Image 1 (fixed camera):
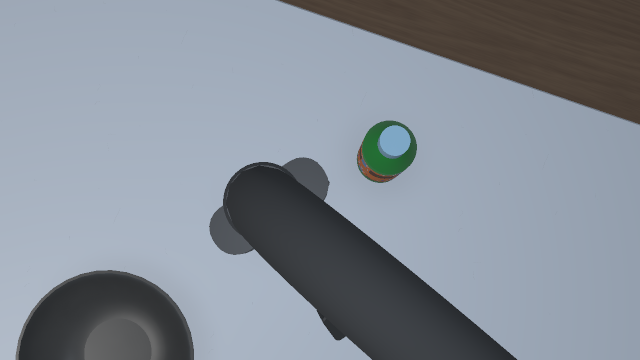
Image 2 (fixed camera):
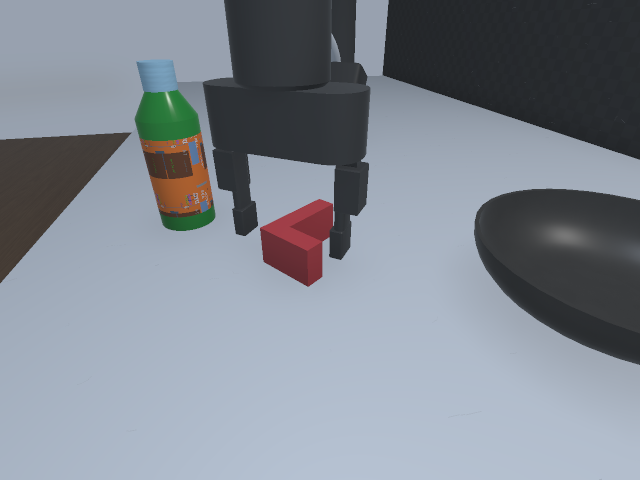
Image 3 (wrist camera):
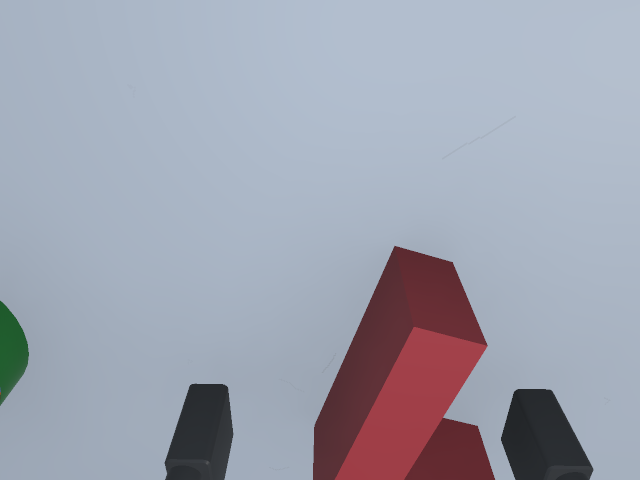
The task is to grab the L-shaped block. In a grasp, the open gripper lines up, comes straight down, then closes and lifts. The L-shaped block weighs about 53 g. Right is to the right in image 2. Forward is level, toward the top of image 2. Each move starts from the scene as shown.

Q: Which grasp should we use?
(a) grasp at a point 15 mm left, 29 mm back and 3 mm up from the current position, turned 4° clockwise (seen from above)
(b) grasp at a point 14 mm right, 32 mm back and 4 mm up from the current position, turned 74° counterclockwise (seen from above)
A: (b)

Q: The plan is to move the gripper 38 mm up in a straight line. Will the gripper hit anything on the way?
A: No

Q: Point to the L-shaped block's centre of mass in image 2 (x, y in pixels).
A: (299, 239)

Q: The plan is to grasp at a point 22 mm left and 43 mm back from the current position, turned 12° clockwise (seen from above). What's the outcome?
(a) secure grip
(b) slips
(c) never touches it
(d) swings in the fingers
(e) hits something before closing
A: c

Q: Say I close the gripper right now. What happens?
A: It's held firmly, and lifts cleanly.

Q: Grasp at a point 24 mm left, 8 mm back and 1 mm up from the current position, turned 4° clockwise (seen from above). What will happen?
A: A finger hits the L-shaped block on the way in.

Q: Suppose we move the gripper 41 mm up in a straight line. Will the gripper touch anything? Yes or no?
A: No

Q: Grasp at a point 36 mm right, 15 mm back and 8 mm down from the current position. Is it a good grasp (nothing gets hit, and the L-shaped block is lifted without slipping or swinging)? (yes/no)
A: no

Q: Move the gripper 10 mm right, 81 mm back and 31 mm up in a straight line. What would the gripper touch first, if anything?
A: Nothing

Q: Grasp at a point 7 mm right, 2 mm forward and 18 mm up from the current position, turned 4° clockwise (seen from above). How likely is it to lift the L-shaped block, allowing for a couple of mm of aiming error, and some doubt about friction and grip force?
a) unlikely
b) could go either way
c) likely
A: b

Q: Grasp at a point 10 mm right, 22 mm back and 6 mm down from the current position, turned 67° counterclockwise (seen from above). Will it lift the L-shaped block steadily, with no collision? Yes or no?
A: No
